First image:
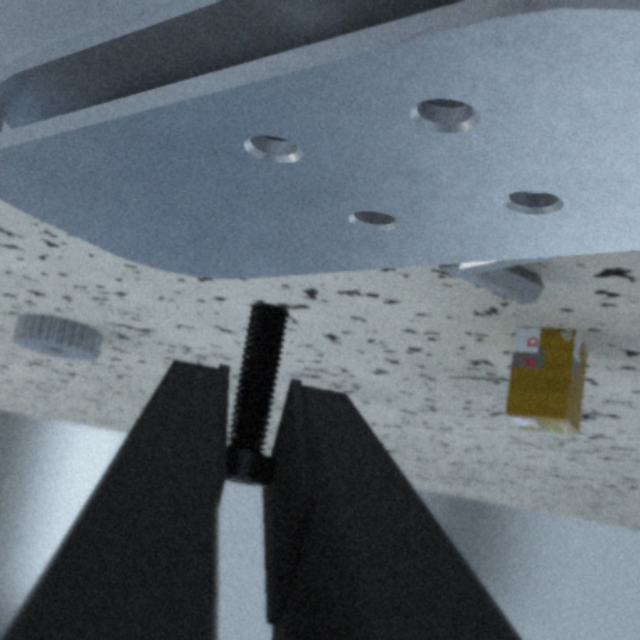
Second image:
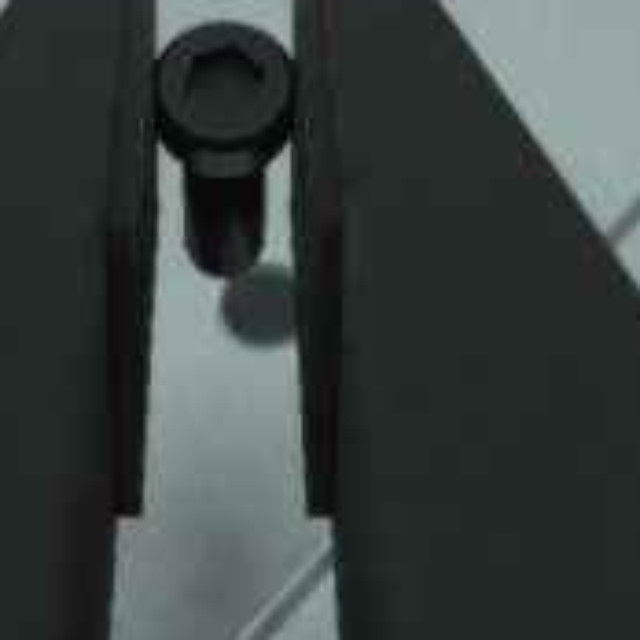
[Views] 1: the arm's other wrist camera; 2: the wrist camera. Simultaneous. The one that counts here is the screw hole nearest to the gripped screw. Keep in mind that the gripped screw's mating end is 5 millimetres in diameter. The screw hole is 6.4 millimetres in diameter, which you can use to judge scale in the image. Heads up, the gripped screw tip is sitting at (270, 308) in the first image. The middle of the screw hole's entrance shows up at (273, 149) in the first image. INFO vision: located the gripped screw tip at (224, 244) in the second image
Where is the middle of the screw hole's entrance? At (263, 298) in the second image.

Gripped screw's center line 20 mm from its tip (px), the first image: (241, 468)
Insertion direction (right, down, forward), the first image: [0.18, -0.97, 0.17]
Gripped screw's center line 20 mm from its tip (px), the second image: (224, 95)
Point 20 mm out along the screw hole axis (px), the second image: (268, 184)
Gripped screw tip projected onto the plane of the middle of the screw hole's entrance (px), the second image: (224, 368)
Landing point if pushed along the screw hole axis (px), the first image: (301, 138)
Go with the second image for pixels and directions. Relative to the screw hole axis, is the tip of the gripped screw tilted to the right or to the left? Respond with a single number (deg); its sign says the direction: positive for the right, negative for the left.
0
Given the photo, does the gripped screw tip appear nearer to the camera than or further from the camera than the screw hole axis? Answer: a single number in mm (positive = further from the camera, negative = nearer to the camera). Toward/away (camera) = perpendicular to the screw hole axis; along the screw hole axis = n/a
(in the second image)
-5
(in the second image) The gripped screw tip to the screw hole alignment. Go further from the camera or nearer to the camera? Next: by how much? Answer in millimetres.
Further, 5 mm
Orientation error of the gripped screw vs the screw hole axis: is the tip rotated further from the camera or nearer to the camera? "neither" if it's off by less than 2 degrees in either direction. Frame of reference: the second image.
neither
